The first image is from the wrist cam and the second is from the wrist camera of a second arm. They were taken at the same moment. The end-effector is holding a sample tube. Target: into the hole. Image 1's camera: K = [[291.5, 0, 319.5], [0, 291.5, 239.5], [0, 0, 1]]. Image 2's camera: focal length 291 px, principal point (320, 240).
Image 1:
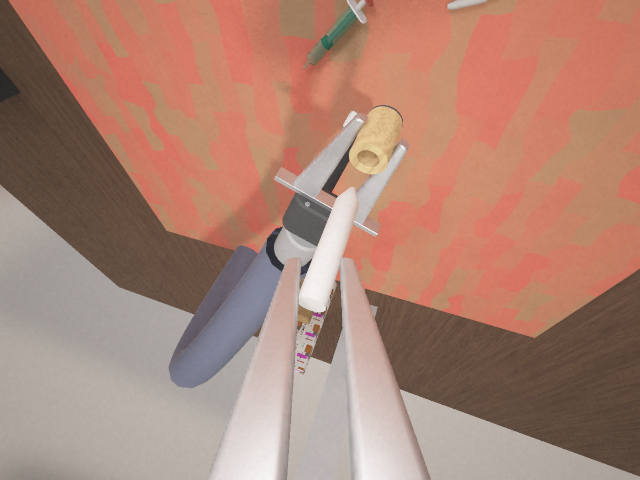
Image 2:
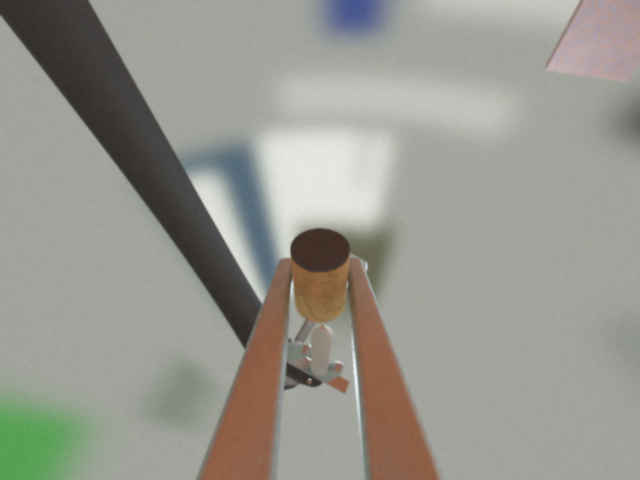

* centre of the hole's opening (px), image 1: (367, 159)
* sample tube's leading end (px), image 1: (352, 188)
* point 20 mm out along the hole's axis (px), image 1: (358, 182)
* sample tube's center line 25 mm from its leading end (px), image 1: (341, 218)
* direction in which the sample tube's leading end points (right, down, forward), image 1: [0.30, -0.77, 0.57]
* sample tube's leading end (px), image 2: (322, 327)
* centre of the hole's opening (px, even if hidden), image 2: (319, 300)
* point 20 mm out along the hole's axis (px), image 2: (319, 322)
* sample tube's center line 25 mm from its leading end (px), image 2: (321, 342)
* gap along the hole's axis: 27.3 mm
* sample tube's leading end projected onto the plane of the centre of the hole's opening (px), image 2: (323, 299)
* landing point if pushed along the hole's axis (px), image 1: (366, 157)
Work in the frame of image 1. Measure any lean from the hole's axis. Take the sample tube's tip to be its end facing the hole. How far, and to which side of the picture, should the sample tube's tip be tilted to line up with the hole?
3° to the right
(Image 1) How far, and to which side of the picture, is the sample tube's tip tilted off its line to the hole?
3° to the left
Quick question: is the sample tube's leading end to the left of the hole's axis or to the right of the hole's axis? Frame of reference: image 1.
left
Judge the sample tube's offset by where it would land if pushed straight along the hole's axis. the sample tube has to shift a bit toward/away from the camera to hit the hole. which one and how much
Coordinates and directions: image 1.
away, 1.2 mm
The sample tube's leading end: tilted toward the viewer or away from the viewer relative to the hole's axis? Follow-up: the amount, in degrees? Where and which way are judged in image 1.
9° away
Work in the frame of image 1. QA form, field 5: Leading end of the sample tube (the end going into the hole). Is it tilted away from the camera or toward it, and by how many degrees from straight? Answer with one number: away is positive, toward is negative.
9°
